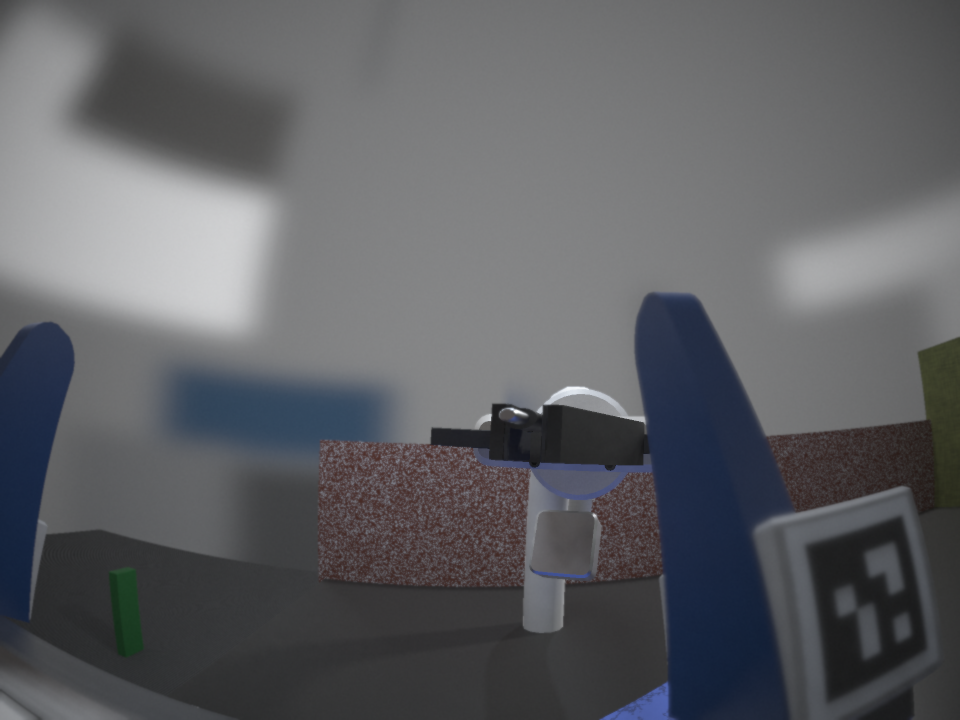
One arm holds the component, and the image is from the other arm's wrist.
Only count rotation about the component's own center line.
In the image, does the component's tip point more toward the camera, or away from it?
Toward
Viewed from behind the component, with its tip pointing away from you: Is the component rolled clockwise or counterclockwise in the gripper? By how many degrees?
6 degrees clockwise
